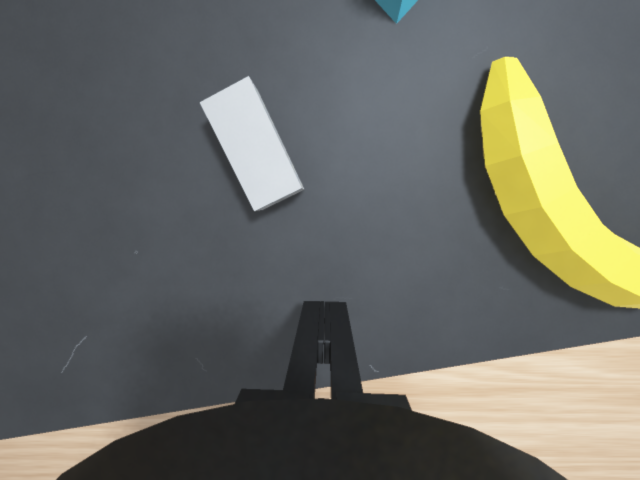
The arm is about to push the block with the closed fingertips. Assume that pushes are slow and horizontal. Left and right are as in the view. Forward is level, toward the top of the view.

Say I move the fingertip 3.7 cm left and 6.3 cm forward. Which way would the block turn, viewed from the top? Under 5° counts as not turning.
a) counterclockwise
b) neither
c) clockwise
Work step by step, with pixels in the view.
The push goes from [324, 309] to [251, 188].
In the view, it goes mostly up.
The center of mass is at [256, 149].
The push's line passes left of the center of mass.
Pushing up, left of the center of mass, turns it clockwise.
Answer: c

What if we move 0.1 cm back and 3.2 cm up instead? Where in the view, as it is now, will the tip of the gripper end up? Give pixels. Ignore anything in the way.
[324, 344]

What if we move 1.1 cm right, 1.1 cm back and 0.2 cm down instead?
[345, 327]

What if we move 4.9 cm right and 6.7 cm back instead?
[411, 423]

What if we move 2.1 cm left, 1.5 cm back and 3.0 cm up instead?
[275, 371]
